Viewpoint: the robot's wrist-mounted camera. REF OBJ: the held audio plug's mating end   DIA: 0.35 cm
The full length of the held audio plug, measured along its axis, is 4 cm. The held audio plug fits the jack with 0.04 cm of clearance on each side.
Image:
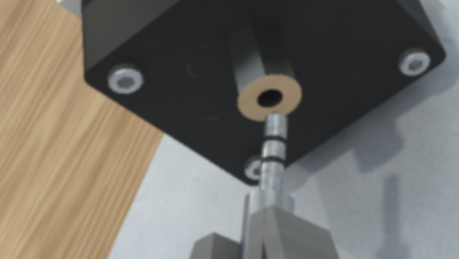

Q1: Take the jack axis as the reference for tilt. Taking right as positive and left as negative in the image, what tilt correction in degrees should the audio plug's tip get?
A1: -17°
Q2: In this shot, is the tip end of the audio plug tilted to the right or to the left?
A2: It's tilted to the right.
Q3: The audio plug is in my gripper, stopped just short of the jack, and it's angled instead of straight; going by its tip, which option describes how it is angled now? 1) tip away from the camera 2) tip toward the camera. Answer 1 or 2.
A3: 2
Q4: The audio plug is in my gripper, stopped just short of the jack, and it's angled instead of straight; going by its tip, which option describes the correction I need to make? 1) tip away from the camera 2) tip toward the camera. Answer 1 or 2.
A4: 1
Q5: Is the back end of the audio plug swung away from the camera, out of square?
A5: Yes
